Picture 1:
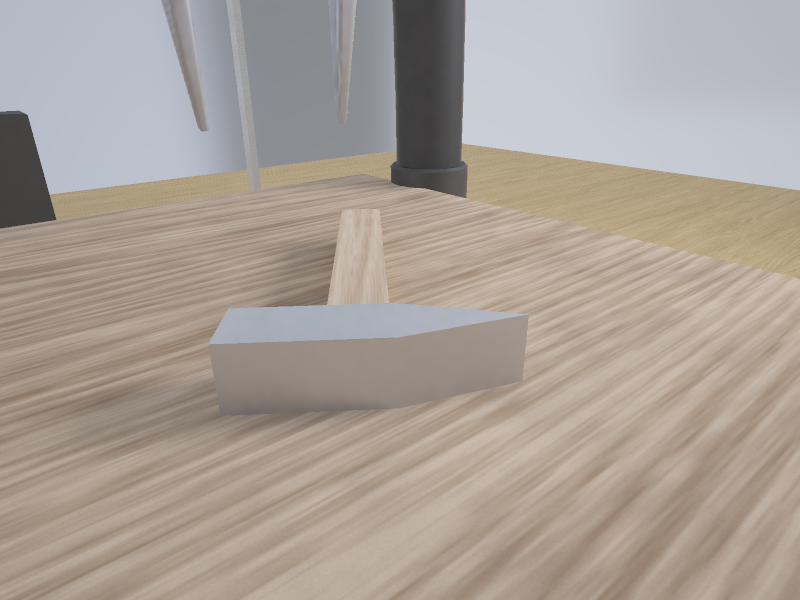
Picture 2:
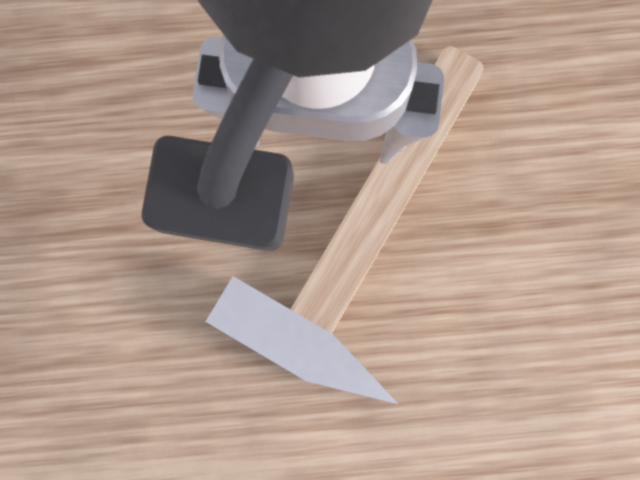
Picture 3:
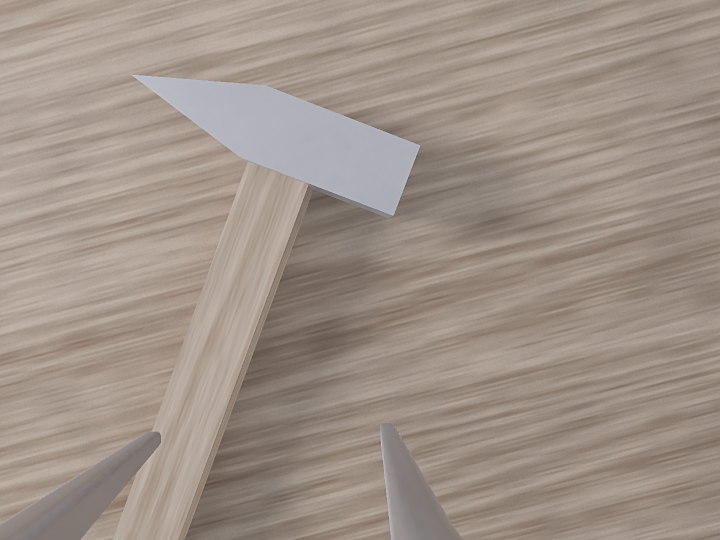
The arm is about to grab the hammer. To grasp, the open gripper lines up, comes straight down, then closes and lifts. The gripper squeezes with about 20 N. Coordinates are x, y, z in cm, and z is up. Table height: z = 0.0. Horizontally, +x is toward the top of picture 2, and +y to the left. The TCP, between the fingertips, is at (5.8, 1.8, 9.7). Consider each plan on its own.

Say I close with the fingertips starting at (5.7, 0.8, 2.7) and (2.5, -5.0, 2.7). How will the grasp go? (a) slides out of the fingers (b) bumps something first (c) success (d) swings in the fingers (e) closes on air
e

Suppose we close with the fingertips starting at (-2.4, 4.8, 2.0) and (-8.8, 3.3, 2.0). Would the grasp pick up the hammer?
No

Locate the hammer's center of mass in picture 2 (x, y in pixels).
(300, 326)

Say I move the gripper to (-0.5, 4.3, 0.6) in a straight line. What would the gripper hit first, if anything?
The hammer

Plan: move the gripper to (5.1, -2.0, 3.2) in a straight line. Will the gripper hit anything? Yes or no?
No

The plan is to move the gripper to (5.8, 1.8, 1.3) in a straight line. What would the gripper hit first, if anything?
The hammer
